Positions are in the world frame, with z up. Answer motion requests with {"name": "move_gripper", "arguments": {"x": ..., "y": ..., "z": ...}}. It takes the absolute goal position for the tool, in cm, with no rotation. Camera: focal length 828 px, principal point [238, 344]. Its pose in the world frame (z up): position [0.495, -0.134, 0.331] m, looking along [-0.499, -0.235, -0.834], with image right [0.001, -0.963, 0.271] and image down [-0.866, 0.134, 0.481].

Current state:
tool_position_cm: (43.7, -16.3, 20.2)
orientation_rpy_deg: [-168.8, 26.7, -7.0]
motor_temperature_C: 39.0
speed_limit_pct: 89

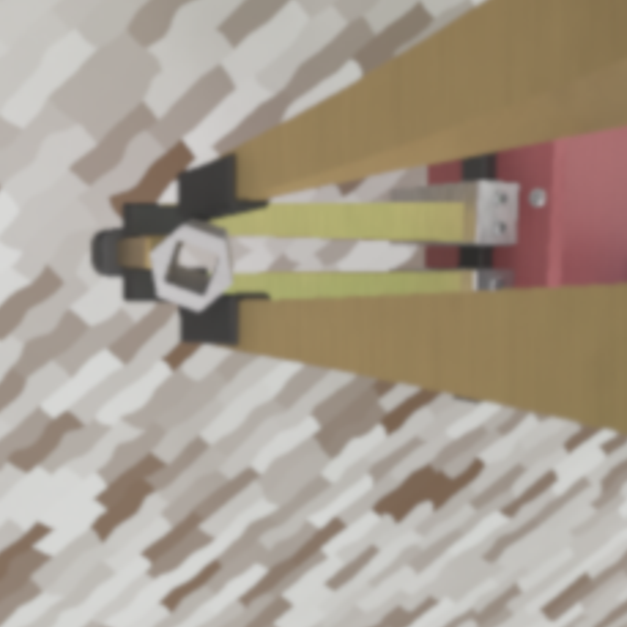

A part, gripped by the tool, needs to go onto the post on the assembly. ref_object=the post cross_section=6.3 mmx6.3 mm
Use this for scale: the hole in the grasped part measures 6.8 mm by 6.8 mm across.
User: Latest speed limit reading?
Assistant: 89%

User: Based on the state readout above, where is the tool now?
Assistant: (43.7, -16.3, 20.2)

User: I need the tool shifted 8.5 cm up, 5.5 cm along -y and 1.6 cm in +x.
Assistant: {"name": "move_gripper", "arguments": {"x": 45.3, "y": -21.8, "z": 28.7}}

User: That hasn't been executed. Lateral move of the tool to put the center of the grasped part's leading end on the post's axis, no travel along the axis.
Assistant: {"name": "move_gripper", "arguments": {"x": 43.7, "y": -15.9, "z": 20.2}}
